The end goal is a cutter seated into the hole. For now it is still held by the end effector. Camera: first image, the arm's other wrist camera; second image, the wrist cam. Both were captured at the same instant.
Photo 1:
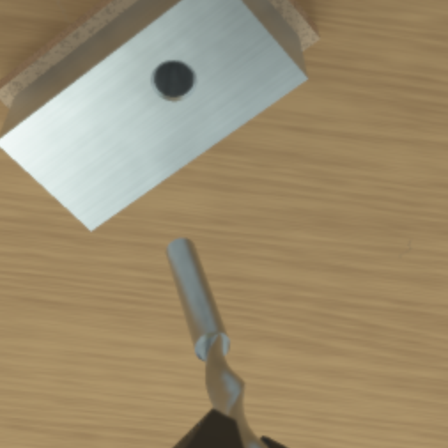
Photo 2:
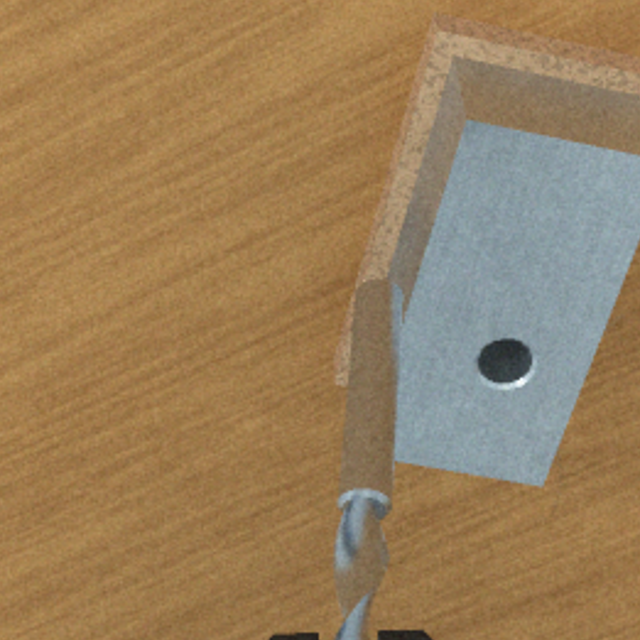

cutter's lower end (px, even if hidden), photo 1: (180, 249)
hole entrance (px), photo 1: (173, 80)
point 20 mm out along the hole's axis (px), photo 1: (169, 139)
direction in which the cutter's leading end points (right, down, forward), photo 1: [-0.22, -0.35, 0.91]
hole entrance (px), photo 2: (505, 364)
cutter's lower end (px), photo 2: (379, 292)
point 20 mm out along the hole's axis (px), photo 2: (526, 471)
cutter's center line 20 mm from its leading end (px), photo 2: (369, 436)
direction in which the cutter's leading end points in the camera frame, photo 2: [0.06, -0.64, 0.77]
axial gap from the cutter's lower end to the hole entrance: 13.2 mm
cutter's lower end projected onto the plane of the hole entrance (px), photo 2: (375, 230)
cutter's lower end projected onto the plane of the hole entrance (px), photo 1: (182, 206)
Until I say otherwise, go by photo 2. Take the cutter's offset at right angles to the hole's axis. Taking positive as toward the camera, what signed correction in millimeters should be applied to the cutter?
-22.2 mm
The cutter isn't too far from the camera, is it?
No, it isn't.
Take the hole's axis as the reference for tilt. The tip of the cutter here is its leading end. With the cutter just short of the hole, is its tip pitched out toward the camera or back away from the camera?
Out toward the camera
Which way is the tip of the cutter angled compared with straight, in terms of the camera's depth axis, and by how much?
Toward the camera, 11°
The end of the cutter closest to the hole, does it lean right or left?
It leans right.
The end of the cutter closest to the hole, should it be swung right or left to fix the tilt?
It should be swung left.
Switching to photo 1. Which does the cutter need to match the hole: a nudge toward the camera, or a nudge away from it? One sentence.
It needs a nudge toward the camera.
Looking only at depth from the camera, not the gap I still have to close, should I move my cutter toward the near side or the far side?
Toward the near side.
